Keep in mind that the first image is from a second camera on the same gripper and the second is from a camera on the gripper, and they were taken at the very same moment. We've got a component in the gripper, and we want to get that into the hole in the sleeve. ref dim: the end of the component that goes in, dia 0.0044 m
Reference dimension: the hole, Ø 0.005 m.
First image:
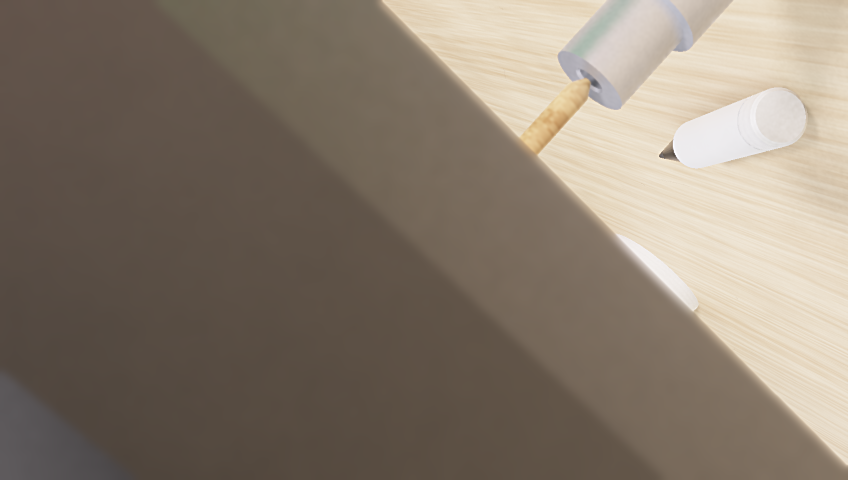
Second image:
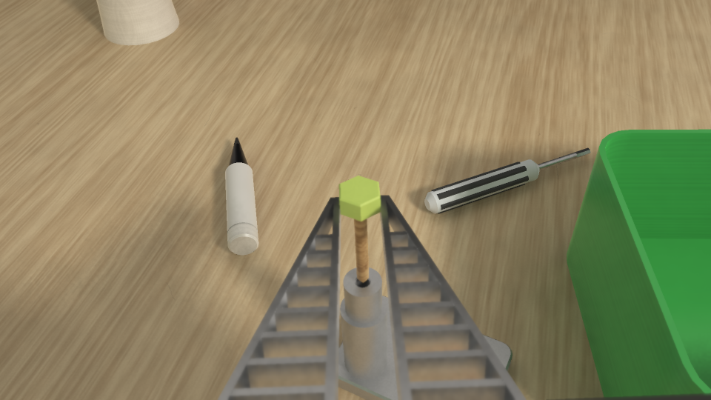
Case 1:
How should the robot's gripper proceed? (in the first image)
It's lined up and straight, so push it straight in.
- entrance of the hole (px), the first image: [589, 80]
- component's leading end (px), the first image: [587, 80]
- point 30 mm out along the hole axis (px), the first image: [472, 209]
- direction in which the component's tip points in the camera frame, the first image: [0.67, -0.74, 0.08]
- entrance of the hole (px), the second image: [362, 281]
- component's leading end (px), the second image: [363, 280]
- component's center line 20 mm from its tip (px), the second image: [361, 244]
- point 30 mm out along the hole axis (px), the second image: [360, 224]
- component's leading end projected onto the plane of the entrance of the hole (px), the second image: [363, 281]
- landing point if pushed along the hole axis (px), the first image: [588, 80]
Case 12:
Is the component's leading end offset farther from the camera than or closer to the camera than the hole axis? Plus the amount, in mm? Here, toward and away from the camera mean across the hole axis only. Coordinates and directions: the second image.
0.1 mm farther
